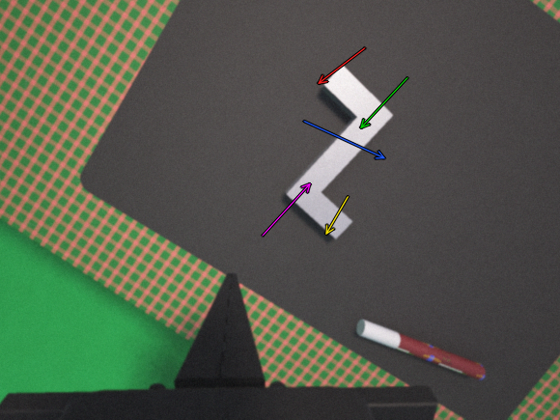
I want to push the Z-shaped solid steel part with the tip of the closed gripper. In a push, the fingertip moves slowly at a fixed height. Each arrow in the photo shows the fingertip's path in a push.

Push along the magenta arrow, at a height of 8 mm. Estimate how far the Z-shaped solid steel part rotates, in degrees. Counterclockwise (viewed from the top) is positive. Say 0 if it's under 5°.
0
